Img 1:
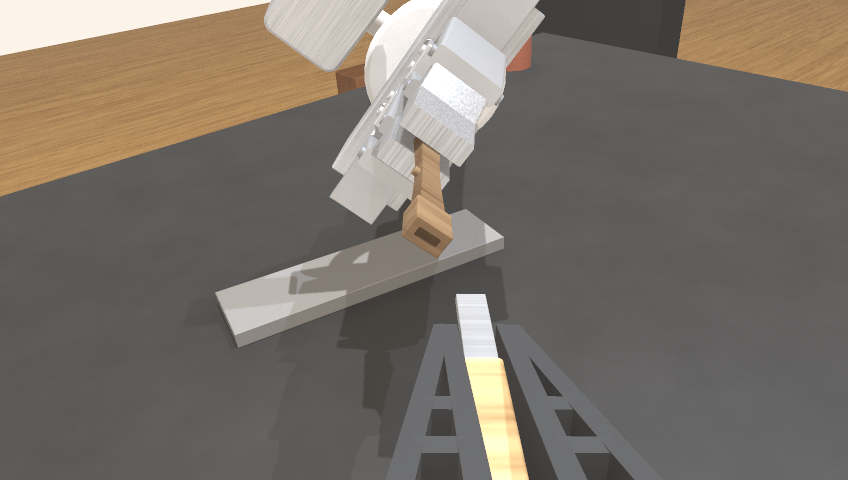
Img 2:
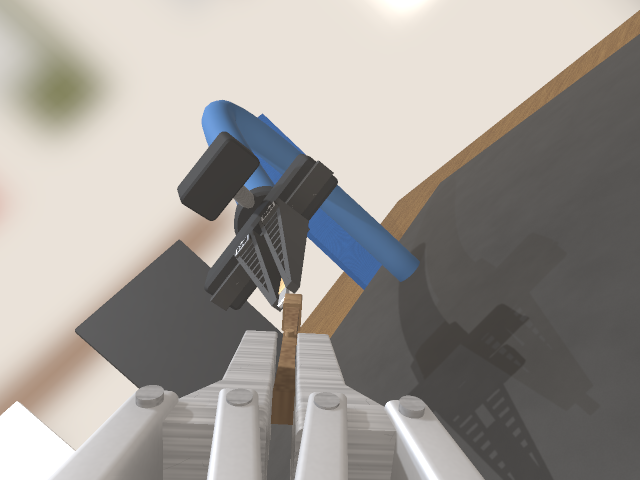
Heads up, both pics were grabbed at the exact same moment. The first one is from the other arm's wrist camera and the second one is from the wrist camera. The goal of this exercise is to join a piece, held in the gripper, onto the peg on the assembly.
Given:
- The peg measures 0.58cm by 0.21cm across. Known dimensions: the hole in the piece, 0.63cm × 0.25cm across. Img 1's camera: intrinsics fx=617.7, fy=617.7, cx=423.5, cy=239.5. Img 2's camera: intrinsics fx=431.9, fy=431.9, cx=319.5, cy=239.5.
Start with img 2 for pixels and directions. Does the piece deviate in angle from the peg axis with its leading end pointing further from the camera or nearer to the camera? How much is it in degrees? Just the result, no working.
Nearer, 1.4°

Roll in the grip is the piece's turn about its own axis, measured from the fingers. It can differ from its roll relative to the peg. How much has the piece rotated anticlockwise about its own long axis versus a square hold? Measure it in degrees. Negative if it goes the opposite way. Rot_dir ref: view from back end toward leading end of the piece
0.0

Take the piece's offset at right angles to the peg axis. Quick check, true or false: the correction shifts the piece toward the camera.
False

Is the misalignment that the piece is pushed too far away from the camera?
No

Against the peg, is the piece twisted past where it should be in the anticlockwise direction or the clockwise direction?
anticlockwise
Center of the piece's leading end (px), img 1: (427, 237)
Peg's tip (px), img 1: (470, 297)
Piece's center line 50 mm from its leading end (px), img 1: (427, 162)
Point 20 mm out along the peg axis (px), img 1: (462, 249)
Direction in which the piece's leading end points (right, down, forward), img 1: [0.00, 0.46, -0.89]
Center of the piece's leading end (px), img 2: (292, 306)
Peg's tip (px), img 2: (283, 302)
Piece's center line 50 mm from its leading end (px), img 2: (287, 365)
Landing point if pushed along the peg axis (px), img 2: (293, 289)
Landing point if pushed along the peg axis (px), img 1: (431, 296)

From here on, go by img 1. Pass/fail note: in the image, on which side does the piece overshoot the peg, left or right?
Left

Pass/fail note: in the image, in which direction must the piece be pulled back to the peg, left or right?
Right

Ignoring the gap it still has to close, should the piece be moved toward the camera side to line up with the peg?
No
